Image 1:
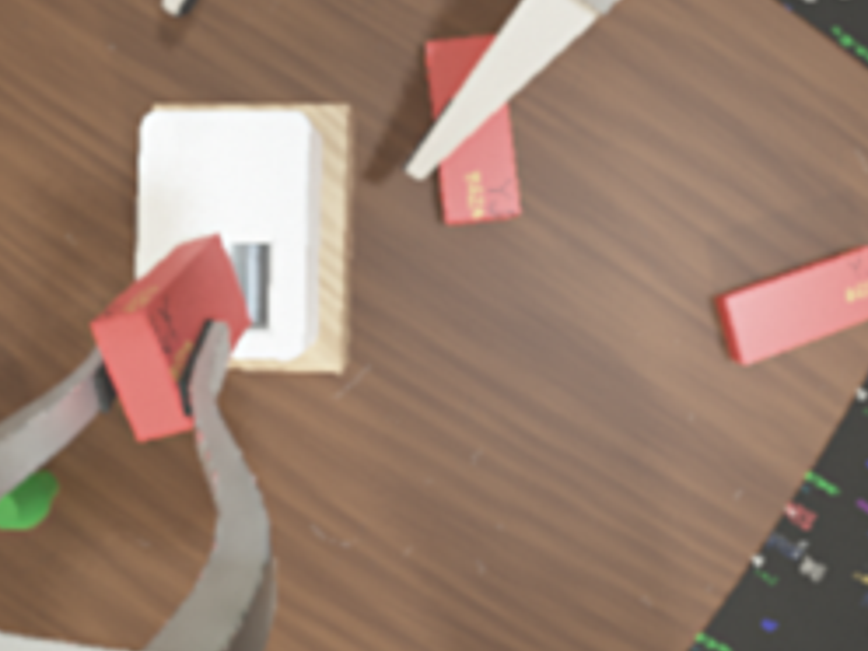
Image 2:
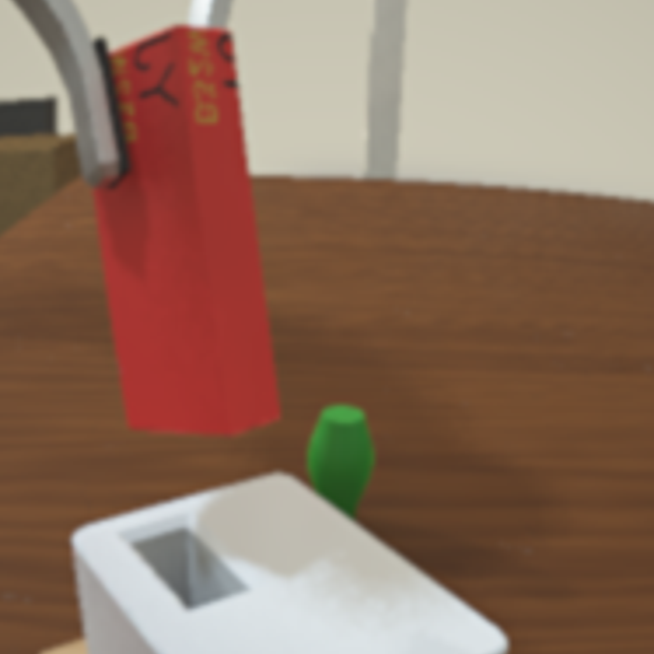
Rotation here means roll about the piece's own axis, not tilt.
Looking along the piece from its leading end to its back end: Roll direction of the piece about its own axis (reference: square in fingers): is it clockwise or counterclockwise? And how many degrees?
Clockwise, 17°
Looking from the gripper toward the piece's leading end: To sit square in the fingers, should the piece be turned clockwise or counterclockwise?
Clockwise
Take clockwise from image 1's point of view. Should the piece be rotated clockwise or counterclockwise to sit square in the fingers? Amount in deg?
Clockwise, 17°
